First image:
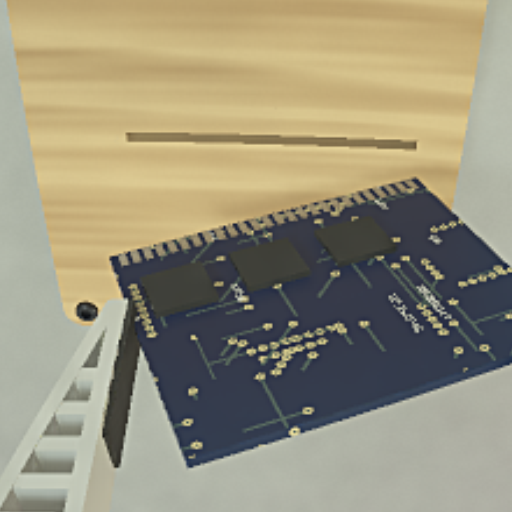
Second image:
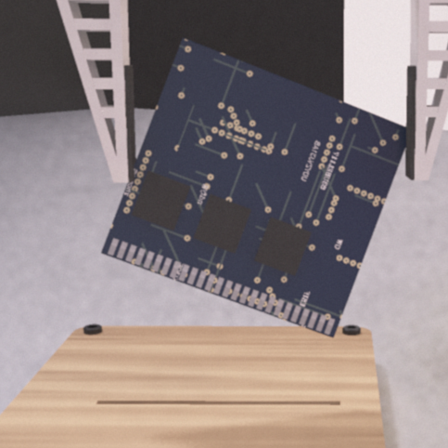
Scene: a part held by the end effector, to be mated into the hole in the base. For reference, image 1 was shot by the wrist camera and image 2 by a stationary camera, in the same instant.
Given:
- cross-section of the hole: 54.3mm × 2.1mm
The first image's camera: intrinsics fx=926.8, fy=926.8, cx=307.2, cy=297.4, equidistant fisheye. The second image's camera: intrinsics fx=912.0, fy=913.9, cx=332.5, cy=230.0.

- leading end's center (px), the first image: (268, 218)
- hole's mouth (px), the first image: (271, 139)
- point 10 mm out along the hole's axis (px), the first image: (268, 172)
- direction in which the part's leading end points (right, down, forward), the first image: [-0.35, -0.52, 0.78]
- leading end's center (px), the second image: (219, 296)
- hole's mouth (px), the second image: (218, 402)
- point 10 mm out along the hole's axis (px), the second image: (217, 360)
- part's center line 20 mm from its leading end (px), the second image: (251, 210)
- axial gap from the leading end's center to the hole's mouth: 24.2 mm
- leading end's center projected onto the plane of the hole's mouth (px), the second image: (221, 400)
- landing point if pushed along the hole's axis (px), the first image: (273, 133)
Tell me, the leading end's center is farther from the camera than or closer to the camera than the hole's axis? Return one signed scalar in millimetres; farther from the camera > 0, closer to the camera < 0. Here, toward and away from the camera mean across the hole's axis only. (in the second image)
1.4
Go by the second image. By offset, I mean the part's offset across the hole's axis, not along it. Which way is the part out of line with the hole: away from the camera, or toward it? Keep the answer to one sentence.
It is out of line away from the camera.
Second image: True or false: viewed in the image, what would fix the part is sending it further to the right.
False
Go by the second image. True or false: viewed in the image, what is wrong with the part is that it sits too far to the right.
True
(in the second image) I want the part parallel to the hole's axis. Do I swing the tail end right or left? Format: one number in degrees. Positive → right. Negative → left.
-22
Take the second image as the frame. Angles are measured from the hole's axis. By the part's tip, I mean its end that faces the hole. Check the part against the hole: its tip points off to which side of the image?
Left
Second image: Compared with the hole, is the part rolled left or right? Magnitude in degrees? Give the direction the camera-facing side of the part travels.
5 deg right
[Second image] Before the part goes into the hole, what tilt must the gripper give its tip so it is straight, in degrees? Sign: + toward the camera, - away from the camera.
-10°
